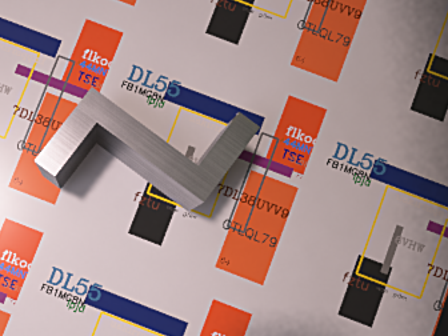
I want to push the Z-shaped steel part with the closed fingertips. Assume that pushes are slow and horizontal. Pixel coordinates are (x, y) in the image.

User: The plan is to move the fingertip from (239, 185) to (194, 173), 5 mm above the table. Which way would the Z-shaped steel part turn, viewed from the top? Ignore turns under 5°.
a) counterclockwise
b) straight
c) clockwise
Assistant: b
